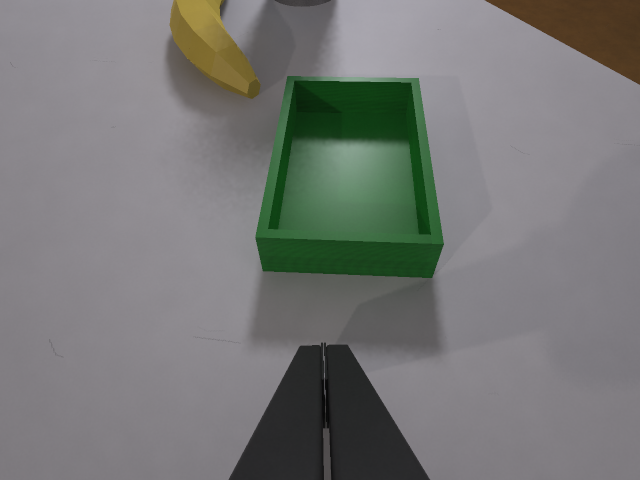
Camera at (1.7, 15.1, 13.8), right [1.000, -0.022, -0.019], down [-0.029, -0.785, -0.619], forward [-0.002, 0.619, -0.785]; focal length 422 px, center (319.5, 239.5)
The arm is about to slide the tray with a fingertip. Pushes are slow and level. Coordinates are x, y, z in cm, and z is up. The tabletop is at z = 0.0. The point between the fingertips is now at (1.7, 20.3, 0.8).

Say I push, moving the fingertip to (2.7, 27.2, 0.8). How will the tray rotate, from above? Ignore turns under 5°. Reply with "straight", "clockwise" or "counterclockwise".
straight

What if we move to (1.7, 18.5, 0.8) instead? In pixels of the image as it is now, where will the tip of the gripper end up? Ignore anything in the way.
(325, 425)
